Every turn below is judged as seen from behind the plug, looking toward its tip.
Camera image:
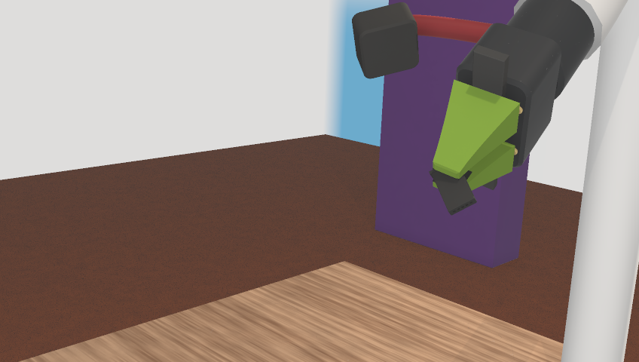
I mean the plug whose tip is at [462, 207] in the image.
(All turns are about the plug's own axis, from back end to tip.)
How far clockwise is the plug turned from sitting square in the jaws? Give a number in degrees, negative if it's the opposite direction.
+22
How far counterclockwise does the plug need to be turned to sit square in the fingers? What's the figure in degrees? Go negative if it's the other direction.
+22
